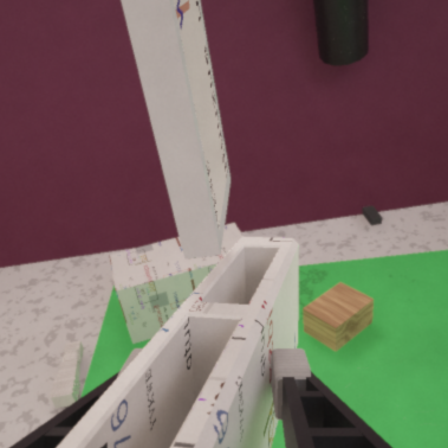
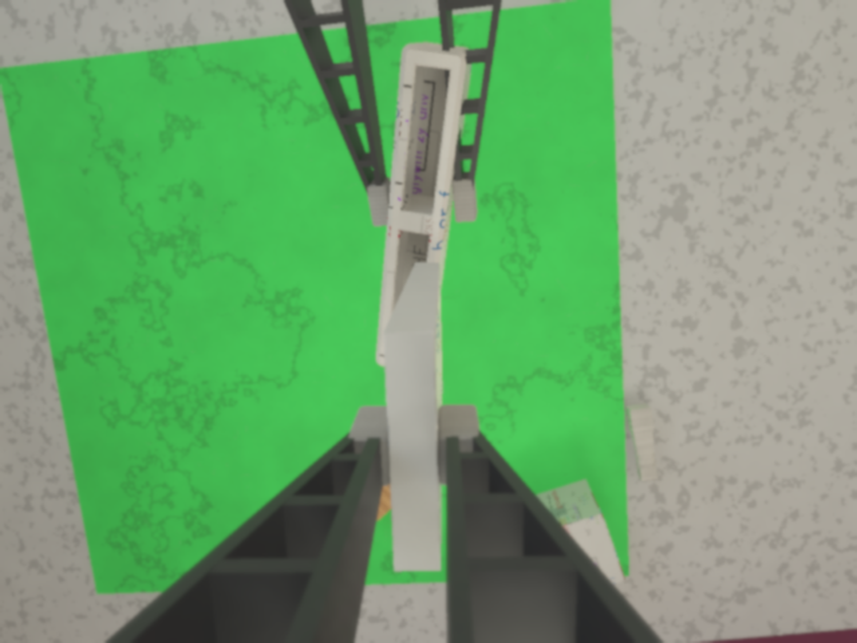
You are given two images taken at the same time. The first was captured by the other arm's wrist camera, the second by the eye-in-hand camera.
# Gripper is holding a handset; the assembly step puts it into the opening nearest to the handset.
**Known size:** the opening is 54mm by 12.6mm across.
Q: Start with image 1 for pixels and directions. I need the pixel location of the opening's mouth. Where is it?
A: [245, 269]

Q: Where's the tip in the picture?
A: [211, 214]

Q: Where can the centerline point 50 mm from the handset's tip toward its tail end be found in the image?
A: [175, 38]

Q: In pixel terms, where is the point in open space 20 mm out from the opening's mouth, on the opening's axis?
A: [243, 203]

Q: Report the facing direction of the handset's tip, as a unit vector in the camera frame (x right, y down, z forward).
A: [0.15, 0.83, 0.54]

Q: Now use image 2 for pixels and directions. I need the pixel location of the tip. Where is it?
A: [429, 324]

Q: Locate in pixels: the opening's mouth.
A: [408, 292]

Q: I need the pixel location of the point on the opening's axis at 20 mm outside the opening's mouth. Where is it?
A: [400, 312]

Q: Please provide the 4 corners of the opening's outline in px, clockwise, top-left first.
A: [399, 230], [430, 235], [416, 348], [388, 344]

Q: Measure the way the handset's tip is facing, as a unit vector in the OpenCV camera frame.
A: [0.03, -0.21, 0.98]

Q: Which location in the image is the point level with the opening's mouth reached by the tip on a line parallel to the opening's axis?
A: [433, 308]

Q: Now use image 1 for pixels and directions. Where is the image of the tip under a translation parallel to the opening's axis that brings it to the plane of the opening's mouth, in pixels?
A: [213, 262]

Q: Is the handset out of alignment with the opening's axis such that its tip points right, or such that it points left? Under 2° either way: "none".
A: Right

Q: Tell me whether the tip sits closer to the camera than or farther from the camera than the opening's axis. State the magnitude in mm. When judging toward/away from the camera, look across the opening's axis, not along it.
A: Farther, 8.3 mm

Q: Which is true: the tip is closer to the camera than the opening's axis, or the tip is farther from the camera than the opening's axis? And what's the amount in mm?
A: Farther, 8.3 mm

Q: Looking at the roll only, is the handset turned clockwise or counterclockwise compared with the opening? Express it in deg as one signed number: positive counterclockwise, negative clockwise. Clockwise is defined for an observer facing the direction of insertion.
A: 9

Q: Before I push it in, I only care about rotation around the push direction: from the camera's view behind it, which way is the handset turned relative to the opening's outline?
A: Counterclockwise

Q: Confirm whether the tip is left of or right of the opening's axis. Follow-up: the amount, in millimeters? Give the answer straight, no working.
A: Left, 9.9 mm

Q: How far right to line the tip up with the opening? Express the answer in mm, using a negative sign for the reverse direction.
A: 9.9

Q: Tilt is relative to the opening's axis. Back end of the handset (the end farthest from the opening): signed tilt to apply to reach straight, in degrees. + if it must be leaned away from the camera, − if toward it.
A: 14°

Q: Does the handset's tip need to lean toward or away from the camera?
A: It needs to lean toward the camera.

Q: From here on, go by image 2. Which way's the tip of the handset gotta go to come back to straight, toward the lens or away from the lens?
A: Toward

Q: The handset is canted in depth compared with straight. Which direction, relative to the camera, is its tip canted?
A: Away from the camera
